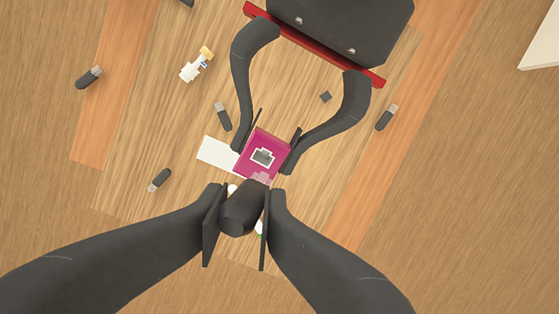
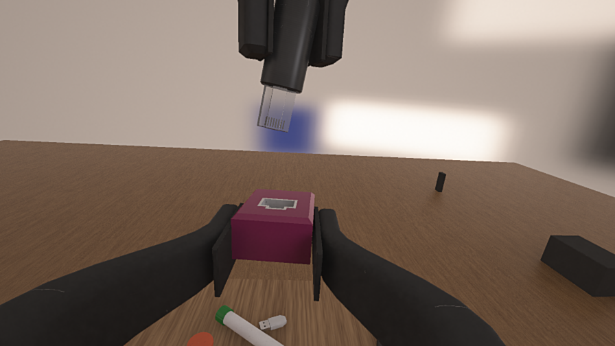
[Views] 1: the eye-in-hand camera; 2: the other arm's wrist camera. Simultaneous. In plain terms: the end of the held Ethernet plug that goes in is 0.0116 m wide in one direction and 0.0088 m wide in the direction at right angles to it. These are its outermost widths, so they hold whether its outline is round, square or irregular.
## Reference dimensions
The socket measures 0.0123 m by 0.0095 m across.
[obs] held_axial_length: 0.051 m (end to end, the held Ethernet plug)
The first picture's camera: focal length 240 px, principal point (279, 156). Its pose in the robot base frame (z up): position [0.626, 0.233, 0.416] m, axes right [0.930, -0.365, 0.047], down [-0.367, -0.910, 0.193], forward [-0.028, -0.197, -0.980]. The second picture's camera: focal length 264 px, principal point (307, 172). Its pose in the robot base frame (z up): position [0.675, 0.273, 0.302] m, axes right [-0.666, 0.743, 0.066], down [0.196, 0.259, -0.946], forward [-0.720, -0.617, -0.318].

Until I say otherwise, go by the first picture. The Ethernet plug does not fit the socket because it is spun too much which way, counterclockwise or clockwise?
counterclockwise
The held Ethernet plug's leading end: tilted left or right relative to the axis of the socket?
right
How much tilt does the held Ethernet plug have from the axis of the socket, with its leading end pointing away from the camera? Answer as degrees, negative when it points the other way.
1
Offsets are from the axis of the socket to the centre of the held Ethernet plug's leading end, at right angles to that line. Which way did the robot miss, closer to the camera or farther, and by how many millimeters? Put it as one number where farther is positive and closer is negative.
+4.5 mm
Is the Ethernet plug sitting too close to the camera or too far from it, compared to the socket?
Too far
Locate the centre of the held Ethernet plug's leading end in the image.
(262, 180)
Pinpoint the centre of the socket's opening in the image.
(262, 158)
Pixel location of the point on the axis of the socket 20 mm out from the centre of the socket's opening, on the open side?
(260, 168)
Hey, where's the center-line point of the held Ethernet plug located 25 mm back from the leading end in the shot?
(249, 198)
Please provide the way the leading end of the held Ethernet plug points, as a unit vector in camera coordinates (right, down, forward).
[0.15, -0.24, 0.96]
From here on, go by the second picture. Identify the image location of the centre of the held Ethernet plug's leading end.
(272, 128)
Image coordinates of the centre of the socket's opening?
(278, 202)
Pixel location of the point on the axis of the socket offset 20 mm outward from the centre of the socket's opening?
(279, 152)
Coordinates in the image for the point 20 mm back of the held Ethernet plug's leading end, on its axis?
(283, 74)
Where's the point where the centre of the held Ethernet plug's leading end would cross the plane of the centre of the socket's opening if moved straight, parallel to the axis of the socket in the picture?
(271, 199)
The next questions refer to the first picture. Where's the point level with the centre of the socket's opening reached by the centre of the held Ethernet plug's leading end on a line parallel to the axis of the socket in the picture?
(264, 165)
